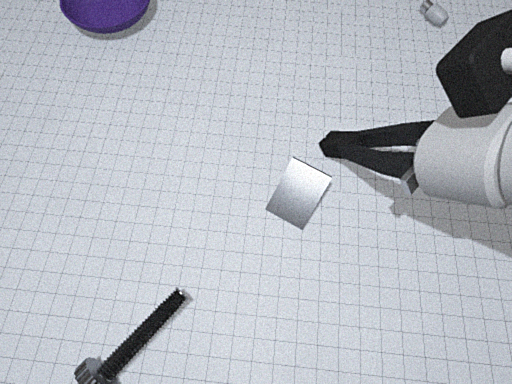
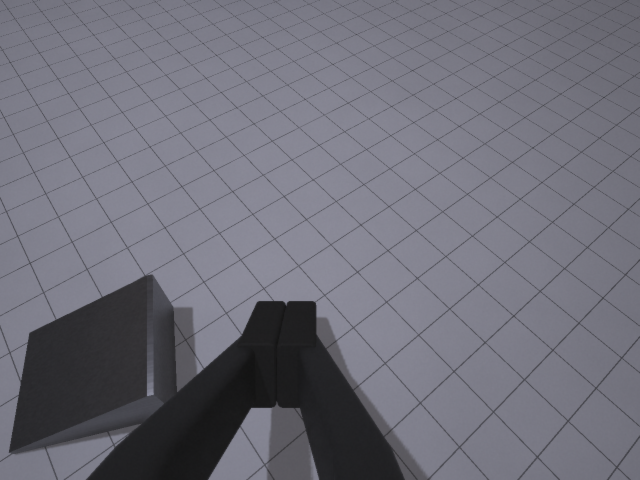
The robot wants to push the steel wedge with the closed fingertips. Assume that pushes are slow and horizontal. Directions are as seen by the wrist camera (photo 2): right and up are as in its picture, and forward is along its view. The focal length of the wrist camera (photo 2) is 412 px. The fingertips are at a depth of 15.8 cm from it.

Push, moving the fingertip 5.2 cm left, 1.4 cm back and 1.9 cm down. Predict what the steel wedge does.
It slides, and turns clockwise by about 30° (seen from above).

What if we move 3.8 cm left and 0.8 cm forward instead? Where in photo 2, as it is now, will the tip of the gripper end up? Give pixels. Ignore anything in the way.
(192, 321)

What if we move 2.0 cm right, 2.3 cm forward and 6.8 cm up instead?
(335, 161)

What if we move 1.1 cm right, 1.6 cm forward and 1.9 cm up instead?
(316, 271)
